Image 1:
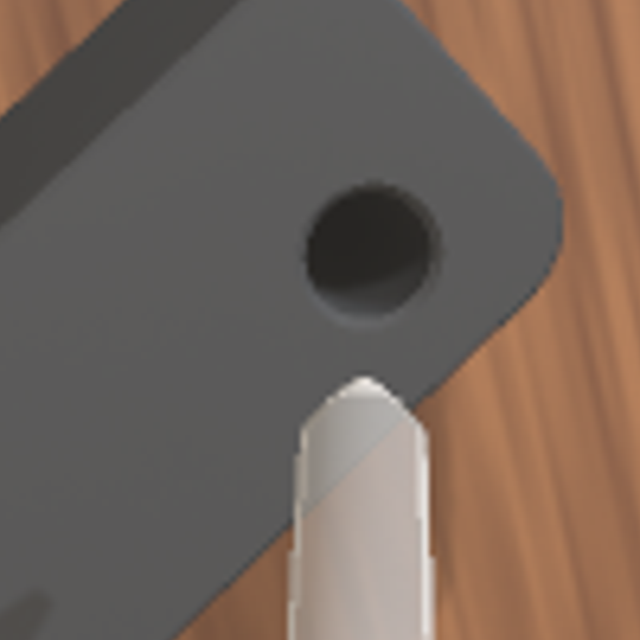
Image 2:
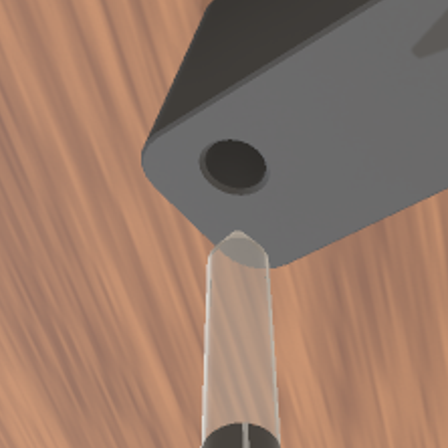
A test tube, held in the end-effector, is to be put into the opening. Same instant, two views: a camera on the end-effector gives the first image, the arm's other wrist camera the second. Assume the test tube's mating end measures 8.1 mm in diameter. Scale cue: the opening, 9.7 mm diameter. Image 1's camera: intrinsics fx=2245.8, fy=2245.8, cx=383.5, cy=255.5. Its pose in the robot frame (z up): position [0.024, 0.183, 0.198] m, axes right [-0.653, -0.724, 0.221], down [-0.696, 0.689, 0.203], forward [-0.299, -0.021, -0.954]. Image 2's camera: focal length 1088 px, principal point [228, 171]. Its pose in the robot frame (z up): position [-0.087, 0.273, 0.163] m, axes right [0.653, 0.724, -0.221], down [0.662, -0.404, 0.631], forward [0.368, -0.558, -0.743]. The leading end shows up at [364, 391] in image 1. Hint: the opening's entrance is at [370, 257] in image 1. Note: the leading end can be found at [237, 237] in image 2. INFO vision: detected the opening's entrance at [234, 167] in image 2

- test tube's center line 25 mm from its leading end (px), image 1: [360, 610]
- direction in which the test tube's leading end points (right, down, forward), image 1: [0.00, -0.44, 0.90]
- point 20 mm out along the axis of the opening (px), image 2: [203, 257]
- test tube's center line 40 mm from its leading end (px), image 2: [240, 427]
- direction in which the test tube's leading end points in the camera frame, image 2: [0.00, -0.44, 0.90]
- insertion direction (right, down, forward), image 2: [0.22, -0.63, 0.74]
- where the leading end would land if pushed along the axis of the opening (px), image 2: [265, 148]
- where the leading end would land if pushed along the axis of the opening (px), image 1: [307, 322]

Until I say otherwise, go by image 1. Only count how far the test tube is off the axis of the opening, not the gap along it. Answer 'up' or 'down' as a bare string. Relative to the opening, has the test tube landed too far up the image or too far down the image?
down

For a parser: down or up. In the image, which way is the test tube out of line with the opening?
down

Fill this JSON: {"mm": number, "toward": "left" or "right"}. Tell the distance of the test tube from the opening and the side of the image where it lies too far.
{"mm": 4.8, "toward": "left"}

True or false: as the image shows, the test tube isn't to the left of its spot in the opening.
False

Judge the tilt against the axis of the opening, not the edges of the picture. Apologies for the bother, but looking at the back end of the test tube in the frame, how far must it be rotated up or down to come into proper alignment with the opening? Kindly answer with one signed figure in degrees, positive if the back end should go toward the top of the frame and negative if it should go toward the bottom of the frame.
+14°

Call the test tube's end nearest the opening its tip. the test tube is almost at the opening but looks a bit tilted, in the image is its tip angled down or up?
its tip is angled up.

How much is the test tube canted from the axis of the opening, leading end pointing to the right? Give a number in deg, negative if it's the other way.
12

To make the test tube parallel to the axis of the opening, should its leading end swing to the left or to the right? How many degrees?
left, 12°

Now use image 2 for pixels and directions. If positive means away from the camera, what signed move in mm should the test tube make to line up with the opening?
+5.7 mm

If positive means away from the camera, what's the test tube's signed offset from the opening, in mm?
-5.7 mm
